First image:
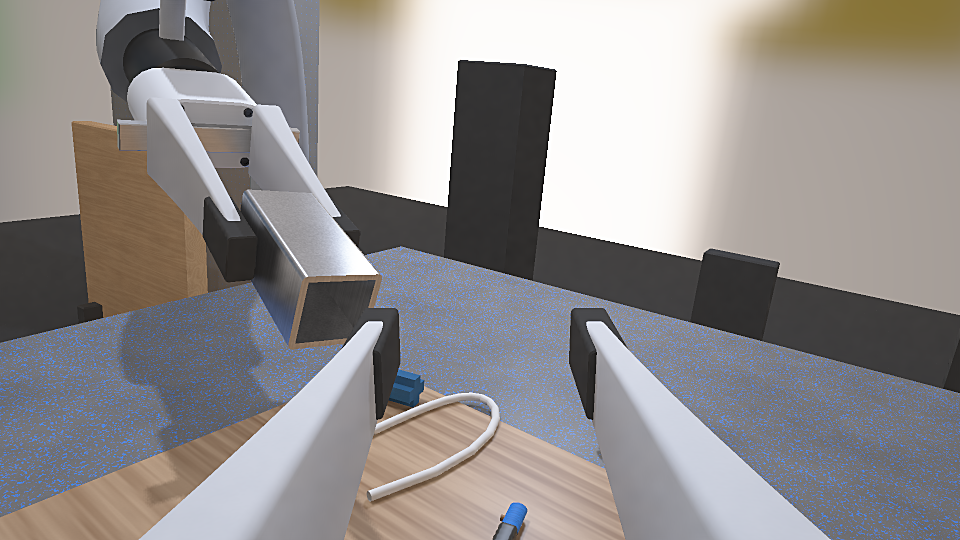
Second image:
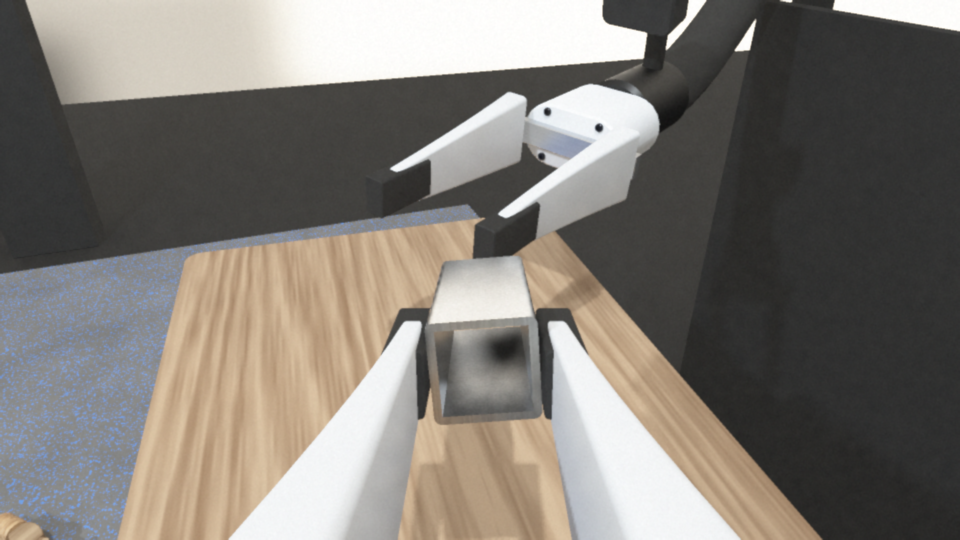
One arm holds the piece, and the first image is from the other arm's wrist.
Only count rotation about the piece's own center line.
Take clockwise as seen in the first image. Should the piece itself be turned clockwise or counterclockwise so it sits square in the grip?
Counterclockwise
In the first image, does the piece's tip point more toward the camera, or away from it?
Toward
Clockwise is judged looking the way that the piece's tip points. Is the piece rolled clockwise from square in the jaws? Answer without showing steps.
No
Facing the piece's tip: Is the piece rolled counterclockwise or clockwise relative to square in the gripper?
Clockwise
